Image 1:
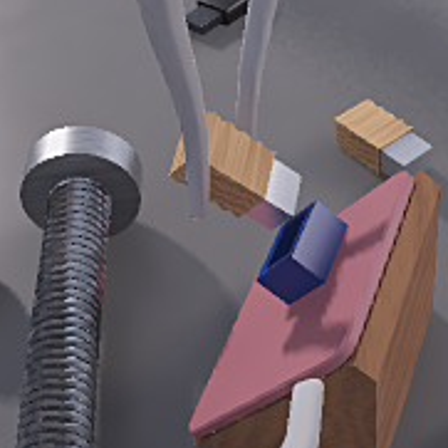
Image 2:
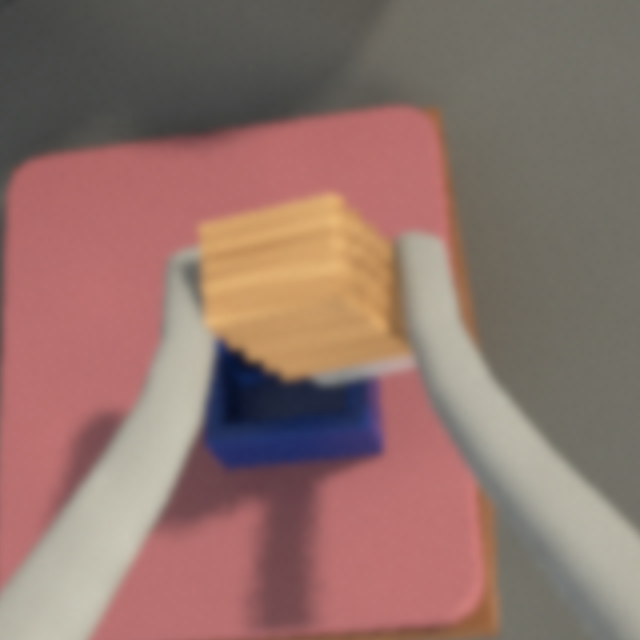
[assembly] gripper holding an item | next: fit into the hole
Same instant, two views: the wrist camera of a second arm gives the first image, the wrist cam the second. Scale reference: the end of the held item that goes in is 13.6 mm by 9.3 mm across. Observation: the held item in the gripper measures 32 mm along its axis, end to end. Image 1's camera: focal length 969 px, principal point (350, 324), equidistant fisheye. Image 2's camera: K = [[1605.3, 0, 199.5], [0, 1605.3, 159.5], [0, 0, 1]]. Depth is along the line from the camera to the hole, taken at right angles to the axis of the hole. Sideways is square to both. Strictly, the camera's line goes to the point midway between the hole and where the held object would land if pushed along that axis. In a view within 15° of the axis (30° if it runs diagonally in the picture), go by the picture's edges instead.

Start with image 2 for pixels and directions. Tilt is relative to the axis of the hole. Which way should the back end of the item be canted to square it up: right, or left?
It should be canted right.

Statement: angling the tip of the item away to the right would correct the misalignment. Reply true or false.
false

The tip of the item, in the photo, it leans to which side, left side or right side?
right

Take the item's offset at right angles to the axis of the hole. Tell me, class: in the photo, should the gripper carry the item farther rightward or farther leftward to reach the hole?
It should carry it farther leftward.

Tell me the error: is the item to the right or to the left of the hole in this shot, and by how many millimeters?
To the right, 11.7 millimeters
